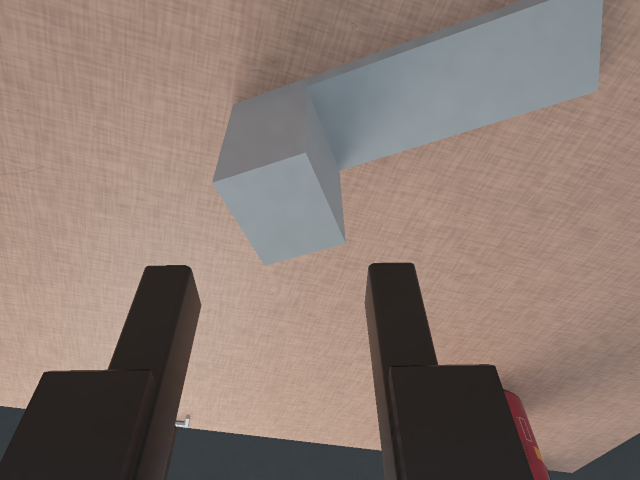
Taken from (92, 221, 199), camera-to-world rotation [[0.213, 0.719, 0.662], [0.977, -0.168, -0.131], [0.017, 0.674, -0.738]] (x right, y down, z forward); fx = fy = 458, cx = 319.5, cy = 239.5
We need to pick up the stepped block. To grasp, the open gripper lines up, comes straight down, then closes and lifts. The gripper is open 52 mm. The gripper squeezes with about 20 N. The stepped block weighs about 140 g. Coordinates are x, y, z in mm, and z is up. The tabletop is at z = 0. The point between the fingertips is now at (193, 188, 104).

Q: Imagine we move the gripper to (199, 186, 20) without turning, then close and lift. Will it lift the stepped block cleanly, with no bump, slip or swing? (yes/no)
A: yes
